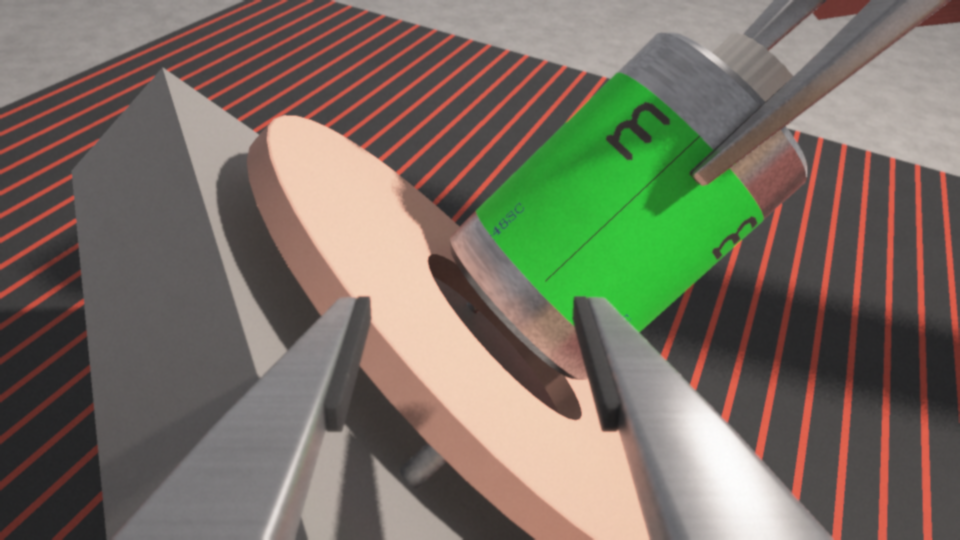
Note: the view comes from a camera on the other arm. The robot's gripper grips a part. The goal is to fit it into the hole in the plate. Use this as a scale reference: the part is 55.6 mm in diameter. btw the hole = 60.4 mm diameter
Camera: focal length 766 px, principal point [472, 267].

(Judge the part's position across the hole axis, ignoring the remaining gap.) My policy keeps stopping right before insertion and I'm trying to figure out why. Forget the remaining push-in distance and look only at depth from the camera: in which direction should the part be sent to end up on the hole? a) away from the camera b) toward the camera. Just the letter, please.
b
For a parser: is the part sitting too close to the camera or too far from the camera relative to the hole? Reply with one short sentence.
It is too far from the camera.
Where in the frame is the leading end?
[514, 310]
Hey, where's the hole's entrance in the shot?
[506, 333]
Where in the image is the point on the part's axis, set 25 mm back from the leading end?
[578, 249]
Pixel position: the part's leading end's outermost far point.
[524, 302]
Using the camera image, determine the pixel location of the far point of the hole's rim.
[519, 320]
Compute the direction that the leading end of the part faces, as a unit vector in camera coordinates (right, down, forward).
[-0.71, 0.69, 0.16]
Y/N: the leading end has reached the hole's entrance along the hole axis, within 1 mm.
no
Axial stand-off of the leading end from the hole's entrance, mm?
5 mm
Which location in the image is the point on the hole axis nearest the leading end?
[518, 322]
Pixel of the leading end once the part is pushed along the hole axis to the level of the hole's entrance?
[502, 321]
